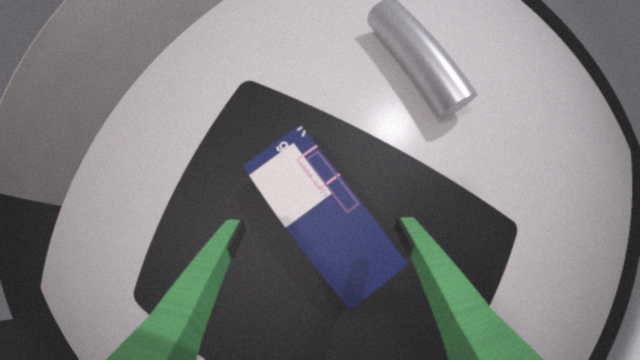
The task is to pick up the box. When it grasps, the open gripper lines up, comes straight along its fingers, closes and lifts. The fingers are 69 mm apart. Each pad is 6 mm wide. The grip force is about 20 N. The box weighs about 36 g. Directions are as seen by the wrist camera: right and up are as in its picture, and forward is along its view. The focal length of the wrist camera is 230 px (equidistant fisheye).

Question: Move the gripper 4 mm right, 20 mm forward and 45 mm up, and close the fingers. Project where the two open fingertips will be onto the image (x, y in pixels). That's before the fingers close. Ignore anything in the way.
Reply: (263, 134) and (389, 133)

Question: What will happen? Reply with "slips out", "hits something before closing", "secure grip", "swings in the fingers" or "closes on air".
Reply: closes on air

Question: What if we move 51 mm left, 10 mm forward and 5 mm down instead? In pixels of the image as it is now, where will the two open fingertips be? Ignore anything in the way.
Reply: (171, 224) and (287, 230)

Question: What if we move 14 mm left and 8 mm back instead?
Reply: (210, 226) and (369, 227)
